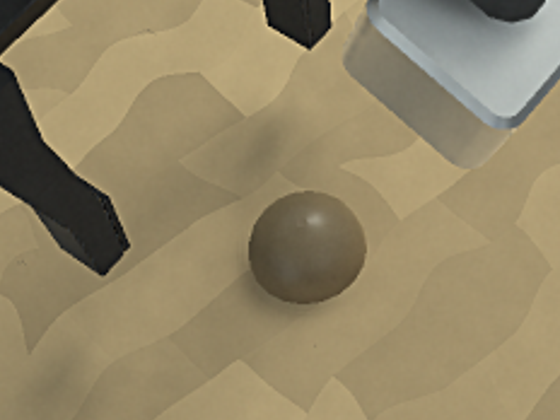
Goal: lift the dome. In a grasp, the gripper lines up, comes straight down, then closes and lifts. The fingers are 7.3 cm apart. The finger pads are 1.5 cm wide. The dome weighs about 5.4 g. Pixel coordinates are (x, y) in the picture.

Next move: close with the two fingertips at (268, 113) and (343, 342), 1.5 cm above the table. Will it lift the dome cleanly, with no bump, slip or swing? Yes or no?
No
